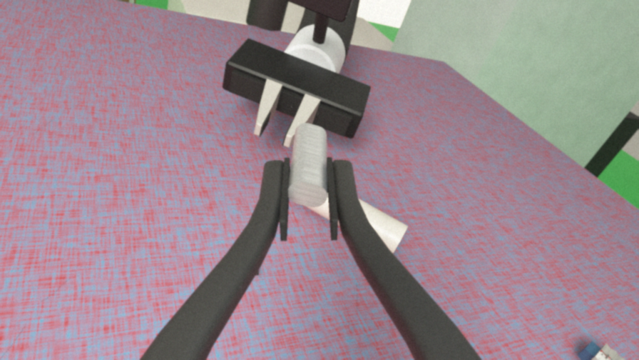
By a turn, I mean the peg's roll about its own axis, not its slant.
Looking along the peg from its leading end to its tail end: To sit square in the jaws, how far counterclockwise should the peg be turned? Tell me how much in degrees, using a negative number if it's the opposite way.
-17

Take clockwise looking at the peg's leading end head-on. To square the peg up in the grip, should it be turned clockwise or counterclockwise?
Clockwise

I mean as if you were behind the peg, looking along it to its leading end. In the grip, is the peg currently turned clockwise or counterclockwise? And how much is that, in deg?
Clockwise, 17 degrees
